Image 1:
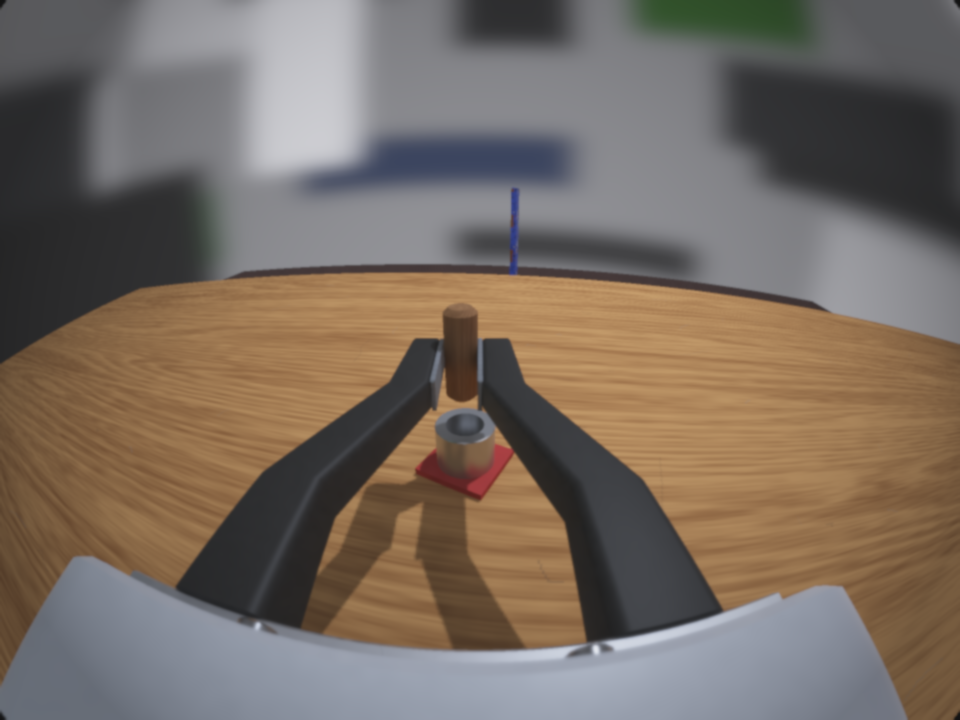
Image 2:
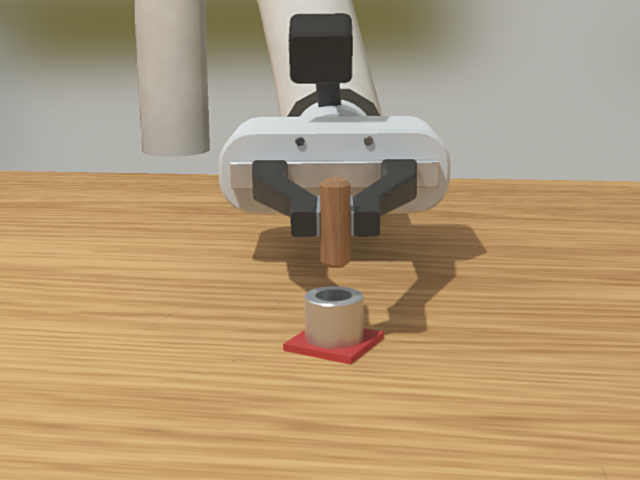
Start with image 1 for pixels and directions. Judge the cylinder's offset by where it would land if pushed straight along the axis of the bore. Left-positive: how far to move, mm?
-0.7 mm
